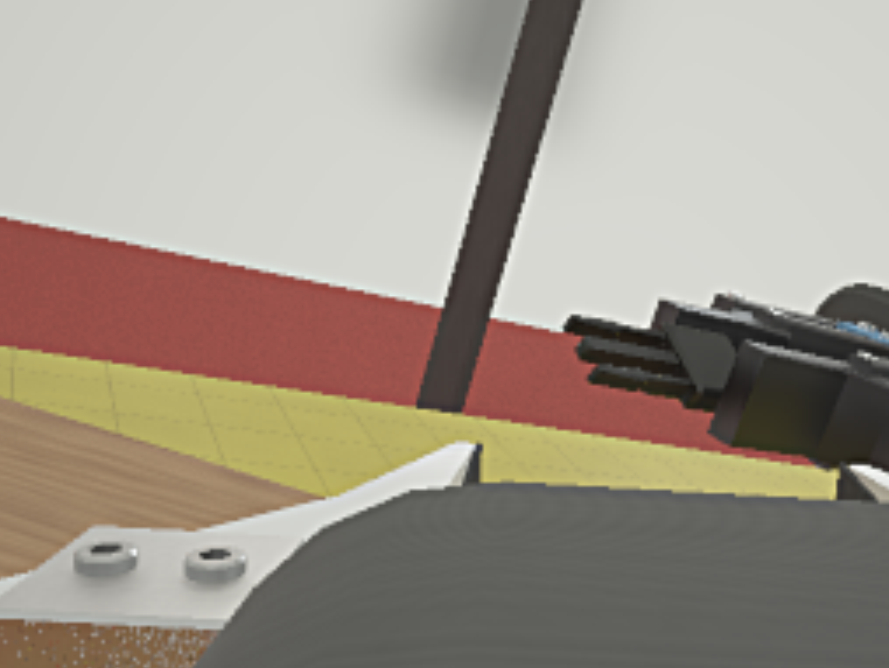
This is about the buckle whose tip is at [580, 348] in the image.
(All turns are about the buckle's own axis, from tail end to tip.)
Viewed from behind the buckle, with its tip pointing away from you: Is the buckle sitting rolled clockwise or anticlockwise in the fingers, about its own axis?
anticlockwise
